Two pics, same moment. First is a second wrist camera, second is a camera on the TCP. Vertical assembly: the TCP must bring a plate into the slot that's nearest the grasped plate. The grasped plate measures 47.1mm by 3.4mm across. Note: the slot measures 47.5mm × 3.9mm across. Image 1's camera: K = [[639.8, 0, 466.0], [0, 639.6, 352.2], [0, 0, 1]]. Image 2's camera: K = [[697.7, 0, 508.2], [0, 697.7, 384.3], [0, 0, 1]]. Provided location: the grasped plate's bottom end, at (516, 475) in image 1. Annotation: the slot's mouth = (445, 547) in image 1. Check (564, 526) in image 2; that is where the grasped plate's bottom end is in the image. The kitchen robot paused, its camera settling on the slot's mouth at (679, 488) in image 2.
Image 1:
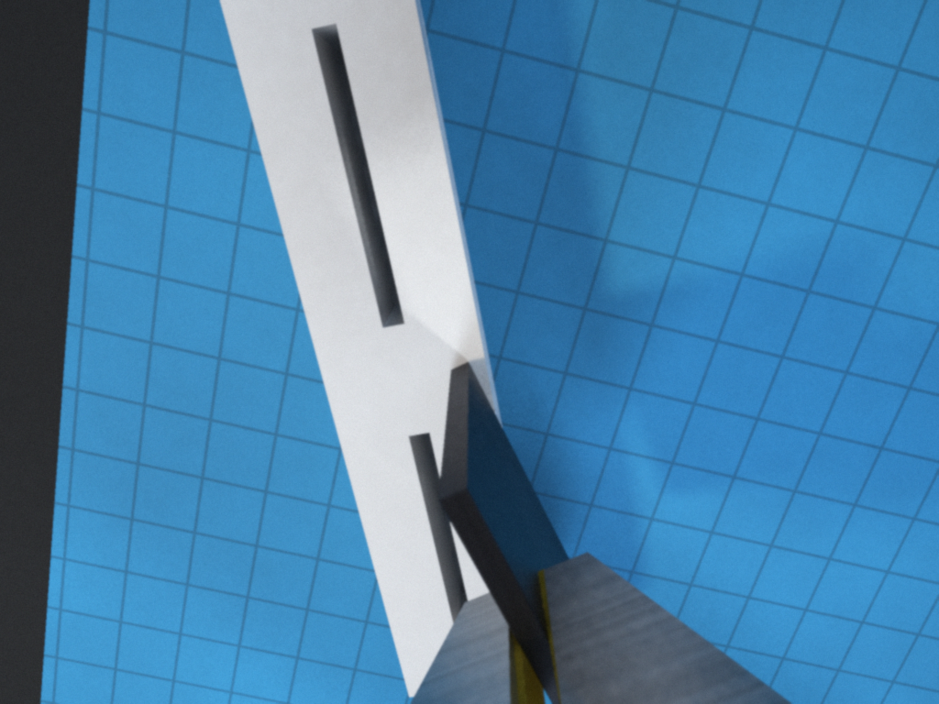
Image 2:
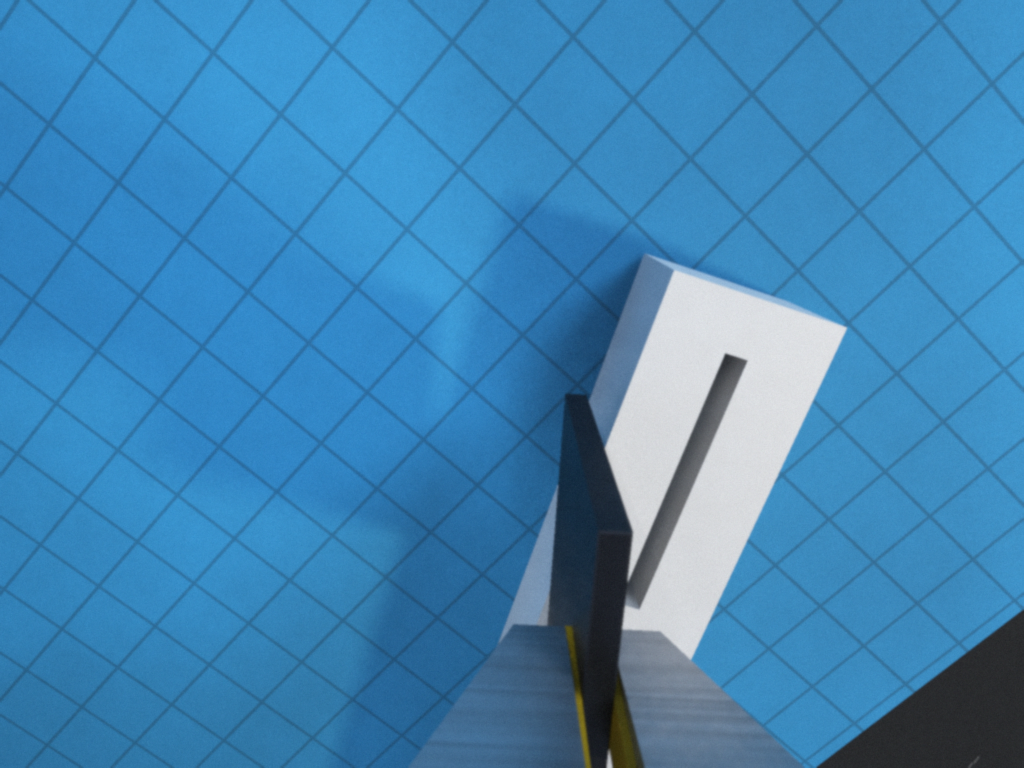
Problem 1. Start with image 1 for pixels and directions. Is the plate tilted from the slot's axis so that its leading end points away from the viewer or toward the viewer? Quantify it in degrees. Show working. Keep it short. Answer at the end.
If it were straight, the plate would be seen about 27° from end-on
It's seen about 27° from end-on
Its rear end leans 27 - 27 = 0°
Final answer: 0°

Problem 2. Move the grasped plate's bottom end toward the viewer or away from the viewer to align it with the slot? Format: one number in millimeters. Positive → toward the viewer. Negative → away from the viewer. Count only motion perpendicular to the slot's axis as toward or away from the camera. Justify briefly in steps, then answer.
Image 1: leading end at (516, 475), slot at (445, 547)
Image 2: leading end at (564, 526), slot at (679, 488)
Let g be the gap along the axis, d the offset away from image 1's camera, and s the offset to the right in image 1
s ≈ 13.6 mm
In image 1 it looks -13.4 mm out along the axis: 0.55 g + 0.83 d - 0.08 s = -13.4
In image 2 it looks -2.8 mm out along the axis: 0.47 g - 0.49 d - 0.74 s = -2.8
Solving: g = 0.0 mm, d = -14.8 mm
Final answer: -14.8

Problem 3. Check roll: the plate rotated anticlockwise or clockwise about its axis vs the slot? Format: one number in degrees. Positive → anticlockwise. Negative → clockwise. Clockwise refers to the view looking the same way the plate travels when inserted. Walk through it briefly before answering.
Across its leading end, its midline runs from (507, 478) to (524, 471)
Matched to the slot, that would run from (507, 476) to (525, 473)
So it's rolled about 15° anticlockwise
Final answer: 15

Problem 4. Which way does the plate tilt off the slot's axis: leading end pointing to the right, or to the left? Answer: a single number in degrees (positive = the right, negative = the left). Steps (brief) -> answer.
Leading end at (516, 475)
30 mm back along its center line: (531, 576)
If it were straight, that would be at (531, 576)
The difference has a component of 0.0 px to the left
At about 7.23 px/mm, that's 0.0 / 7.23 = 0.0 mm
Its rear end leans asin(0.0 / 30) = 0° that way
Final answer: 0
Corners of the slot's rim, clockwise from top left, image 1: (408, 436), (429, 432), (478, 647), (459, 650)
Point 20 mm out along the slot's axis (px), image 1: (440, 618)
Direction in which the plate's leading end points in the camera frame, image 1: [0.01, -0.28, 0.96]
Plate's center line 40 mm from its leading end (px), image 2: (589, 694)
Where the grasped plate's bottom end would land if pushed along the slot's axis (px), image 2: (564, 526)
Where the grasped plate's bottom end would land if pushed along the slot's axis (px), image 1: (516, 474)
